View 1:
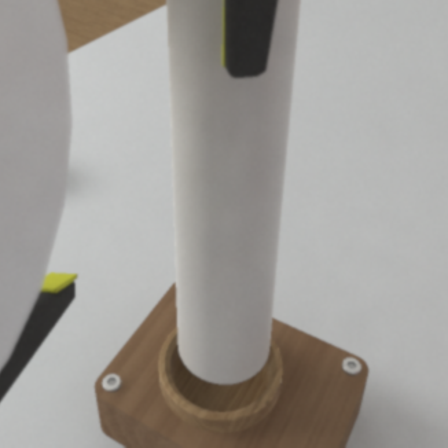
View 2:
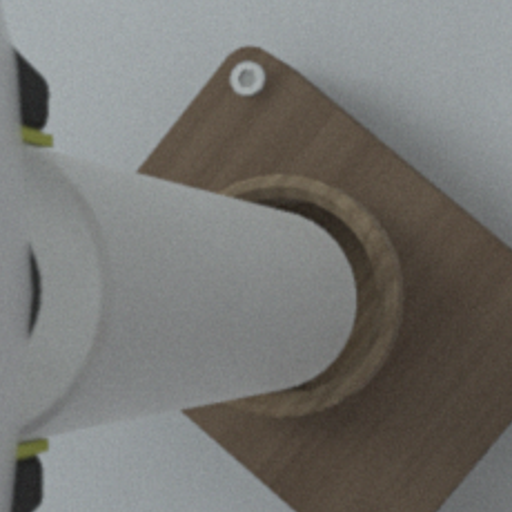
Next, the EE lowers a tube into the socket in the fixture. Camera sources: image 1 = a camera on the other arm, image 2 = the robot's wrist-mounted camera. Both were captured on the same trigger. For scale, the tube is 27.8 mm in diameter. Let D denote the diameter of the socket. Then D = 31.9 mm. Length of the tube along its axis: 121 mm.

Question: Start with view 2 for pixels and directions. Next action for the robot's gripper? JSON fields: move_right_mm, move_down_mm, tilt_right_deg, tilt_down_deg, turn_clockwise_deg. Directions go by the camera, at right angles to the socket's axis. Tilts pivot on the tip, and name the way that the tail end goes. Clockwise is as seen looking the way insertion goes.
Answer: {"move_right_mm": -0.7, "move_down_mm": -0.7, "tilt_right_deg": 0, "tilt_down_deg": 0, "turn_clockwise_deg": 0}
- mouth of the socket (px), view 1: (220, 361)
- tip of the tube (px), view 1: (223, 343)
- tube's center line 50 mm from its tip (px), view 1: (227, 221)
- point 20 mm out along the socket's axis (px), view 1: (221, 319)
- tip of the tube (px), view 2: (268, 300)
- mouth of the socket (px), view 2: (277, 296)
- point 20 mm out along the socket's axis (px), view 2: (248, 295)
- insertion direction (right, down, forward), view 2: [0.18, 0.01, 0.98]
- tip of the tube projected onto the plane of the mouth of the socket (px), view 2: (282, 300)
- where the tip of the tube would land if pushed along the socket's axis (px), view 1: (223, 363)
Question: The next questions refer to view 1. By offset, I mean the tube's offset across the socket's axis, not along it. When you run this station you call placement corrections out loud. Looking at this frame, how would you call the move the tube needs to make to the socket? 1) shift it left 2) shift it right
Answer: 1
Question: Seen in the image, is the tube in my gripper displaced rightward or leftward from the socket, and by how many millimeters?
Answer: Rightward, 0.9 mm
